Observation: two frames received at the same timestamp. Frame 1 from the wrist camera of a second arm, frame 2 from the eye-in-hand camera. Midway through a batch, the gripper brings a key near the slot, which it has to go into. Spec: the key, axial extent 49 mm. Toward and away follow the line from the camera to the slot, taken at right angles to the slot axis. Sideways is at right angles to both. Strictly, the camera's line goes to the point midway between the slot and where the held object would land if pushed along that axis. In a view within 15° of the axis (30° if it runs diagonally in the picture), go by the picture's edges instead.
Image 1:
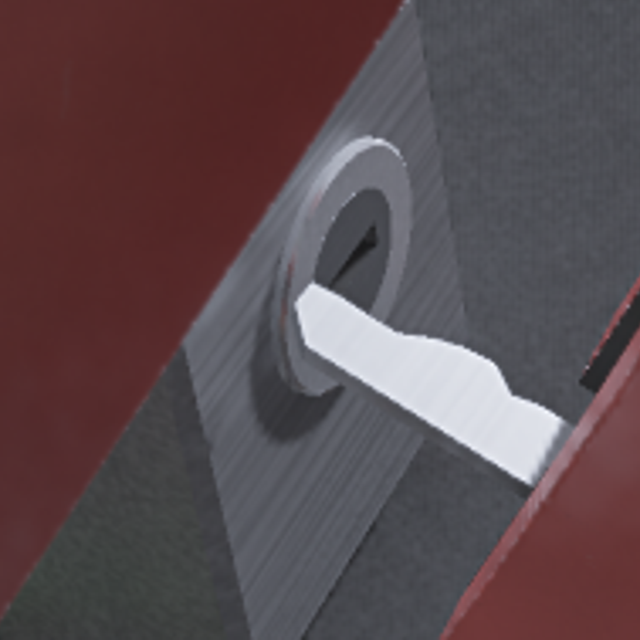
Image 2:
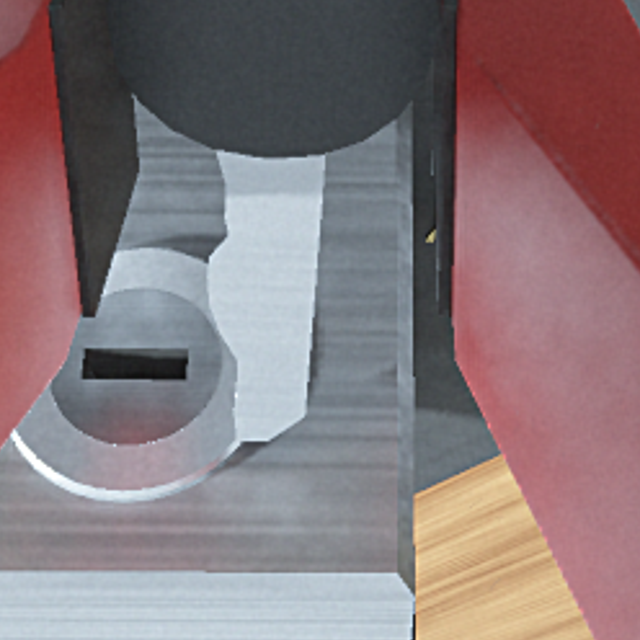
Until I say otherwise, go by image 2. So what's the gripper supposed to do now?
Tilt the key's back end 9° left and 19° to the near side, pivoting on its tip. Shift the key 7.9 mm left and 8.8 mm to the far side. Then push it straight in.
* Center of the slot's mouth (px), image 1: [351, 266]
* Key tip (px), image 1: [301, 300]
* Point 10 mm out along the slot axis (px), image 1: [452, 291]
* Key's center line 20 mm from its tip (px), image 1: [502, 424]
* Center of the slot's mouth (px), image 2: [135, 364]
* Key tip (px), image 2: [252, 430]
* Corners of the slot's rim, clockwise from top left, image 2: [84, 348], [189, 349], [186, 380], [80, 379]
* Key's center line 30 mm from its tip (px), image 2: [269, 118]
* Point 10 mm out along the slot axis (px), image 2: [119, 308]
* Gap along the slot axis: 1.9 mm
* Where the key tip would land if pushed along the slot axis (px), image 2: [254, 440]
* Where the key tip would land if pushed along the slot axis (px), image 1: [281, 295]
